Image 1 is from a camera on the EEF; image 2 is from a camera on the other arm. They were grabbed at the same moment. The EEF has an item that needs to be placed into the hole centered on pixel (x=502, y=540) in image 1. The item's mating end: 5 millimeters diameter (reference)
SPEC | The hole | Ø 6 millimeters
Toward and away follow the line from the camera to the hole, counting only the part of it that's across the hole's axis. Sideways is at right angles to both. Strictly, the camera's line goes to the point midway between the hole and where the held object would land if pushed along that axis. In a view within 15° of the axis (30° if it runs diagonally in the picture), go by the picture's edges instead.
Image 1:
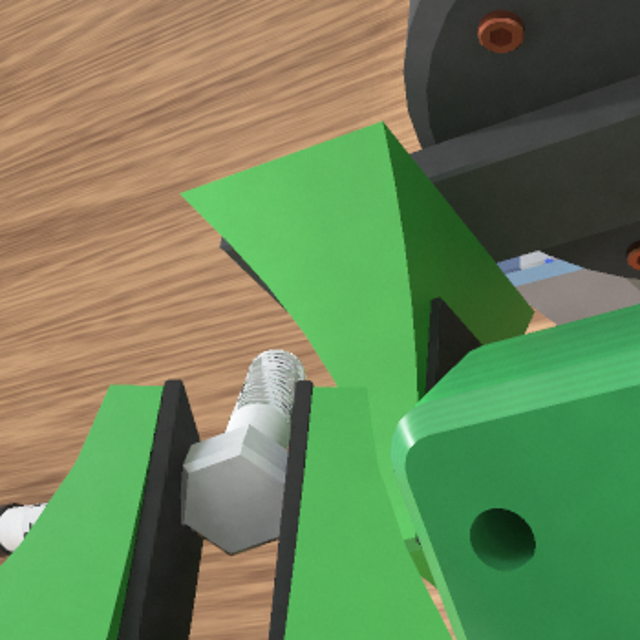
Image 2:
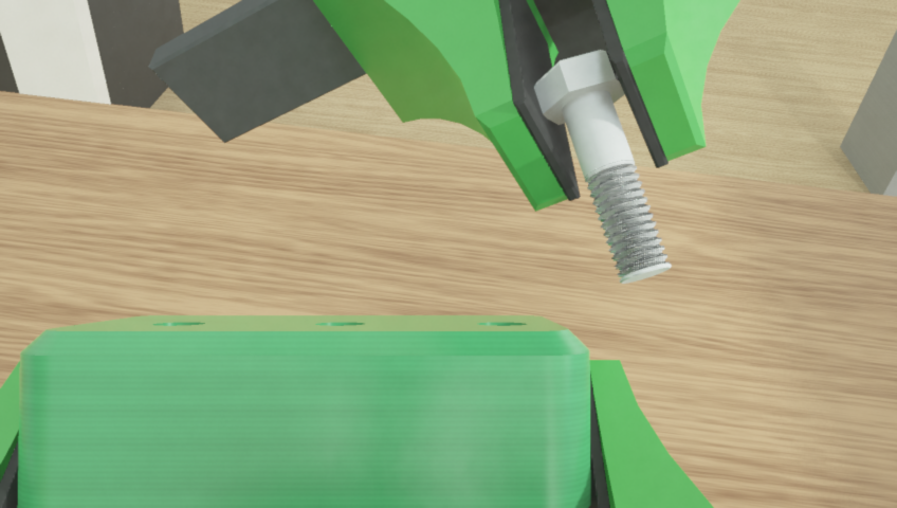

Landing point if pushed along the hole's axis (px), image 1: (307, 353)
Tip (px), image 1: (277, 375)
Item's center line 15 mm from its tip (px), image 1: (249, 461)
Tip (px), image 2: (645, 275)
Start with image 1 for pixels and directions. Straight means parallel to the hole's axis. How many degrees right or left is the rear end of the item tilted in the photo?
17.3° right.
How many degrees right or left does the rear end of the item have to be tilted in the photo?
17.3° left.
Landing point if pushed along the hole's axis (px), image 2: (646, 339)
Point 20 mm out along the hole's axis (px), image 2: (501, 157)
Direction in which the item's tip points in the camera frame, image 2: [0.27, 0.94, -0.21]
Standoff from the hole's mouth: 5.9 mm
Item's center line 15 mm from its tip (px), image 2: (594, 128)
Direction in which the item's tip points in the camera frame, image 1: [0.01, -0.32, 0.95]
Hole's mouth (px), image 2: (501, 323)
